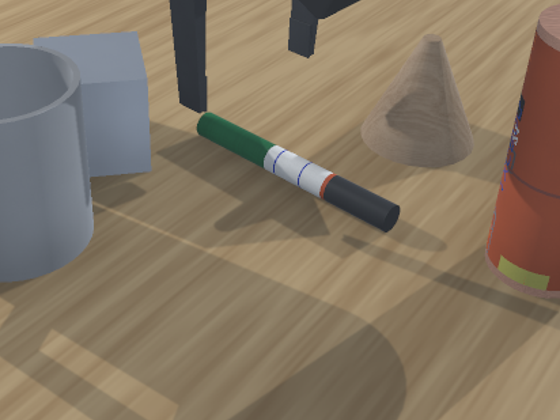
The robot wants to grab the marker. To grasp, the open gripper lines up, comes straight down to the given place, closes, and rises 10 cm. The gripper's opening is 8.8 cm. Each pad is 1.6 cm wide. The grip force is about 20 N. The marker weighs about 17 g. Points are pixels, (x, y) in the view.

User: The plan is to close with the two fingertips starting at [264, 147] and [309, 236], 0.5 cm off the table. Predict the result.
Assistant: A finger hits the marker on the way in.
